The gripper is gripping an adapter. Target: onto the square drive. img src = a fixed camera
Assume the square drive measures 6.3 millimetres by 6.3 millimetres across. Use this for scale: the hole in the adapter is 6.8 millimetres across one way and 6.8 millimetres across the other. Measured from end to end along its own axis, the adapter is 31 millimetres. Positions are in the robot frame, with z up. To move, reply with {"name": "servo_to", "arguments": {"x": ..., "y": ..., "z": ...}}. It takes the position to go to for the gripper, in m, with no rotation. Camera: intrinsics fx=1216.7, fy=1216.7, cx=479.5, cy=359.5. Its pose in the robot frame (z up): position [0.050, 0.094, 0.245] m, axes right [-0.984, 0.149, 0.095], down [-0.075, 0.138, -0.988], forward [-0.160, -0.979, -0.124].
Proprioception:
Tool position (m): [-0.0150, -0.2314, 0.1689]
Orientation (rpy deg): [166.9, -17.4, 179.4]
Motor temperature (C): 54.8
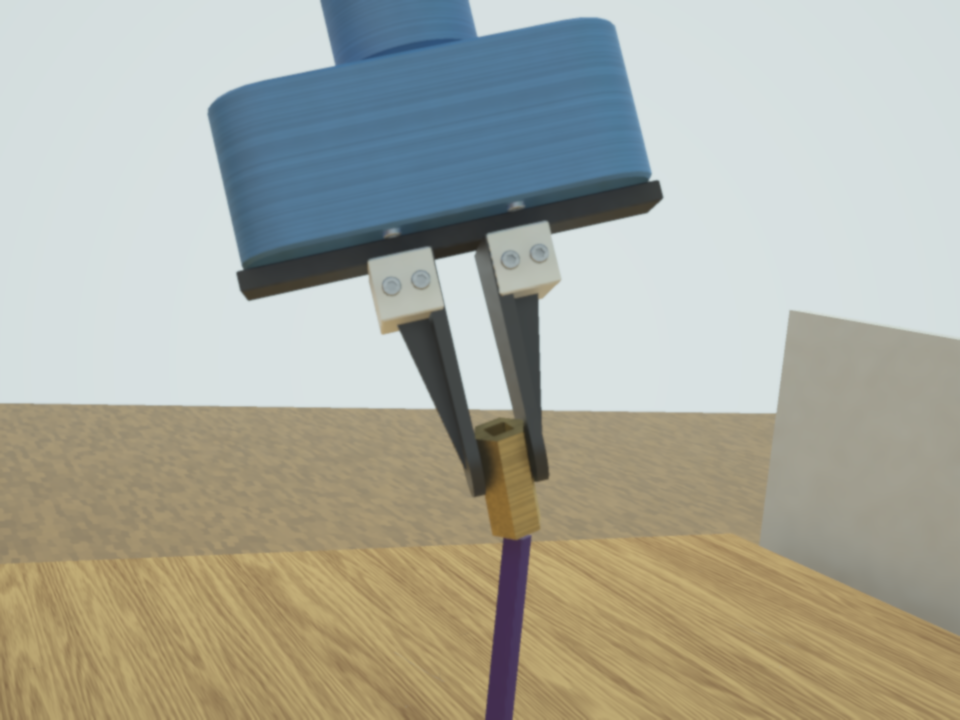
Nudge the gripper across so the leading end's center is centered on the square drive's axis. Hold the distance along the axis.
{"name": "servo_to", "arguments": {"x": -0.0161, "y": -0.2342, "z": 0.1689}}

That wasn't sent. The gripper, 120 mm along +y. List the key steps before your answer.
Now at [-0.0150, -0.2314, 0.1689]
Move by [0.0000, 0.1200, 0.0000]
x: -0.0150 + 0.0000 = -0.0150
y: -0.2314 + 0.1200 = -0.1114
z: 0.1689 + 0.0000 = 0.1689
=> {"name": "servo_to", "arguments": {"x": -0.0150, "y": -0.1114, "z": 0.1689}}
